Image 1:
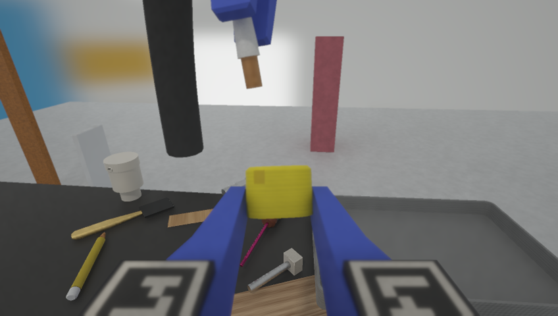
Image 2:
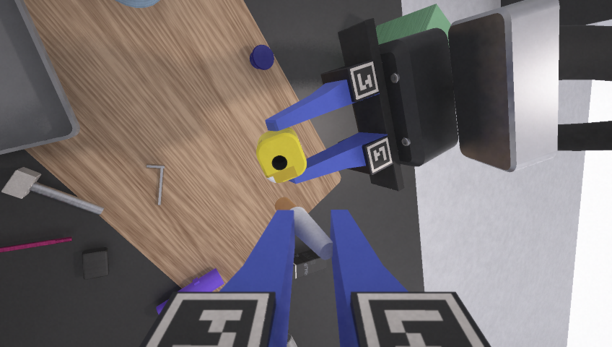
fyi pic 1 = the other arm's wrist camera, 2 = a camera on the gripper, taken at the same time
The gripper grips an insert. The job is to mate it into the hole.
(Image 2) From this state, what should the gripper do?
Tilt the insert's back end 22 deg left and 3 deg towards the camera, pivoting on its leading end. Move the insert 6.5 mm towards the camera. Then push it straight in.
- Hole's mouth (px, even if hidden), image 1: (274, 166)
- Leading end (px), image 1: (254, 88)
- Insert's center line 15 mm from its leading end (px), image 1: (246, 44)
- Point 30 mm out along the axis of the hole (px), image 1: (271, 83)
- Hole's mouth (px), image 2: (279, 162)
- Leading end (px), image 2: (282, 204)
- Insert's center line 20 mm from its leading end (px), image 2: (308, 231)
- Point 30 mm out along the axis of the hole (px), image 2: (281, 189)
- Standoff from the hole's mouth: 29.2 mm
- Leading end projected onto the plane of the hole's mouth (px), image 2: (280, 176)
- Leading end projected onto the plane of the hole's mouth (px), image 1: (256, 167)
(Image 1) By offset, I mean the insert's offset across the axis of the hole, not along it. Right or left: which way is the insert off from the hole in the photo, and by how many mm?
Left, 6.1 mm
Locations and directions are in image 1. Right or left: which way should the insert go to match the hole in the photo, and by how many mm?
Right, 6.1 mm
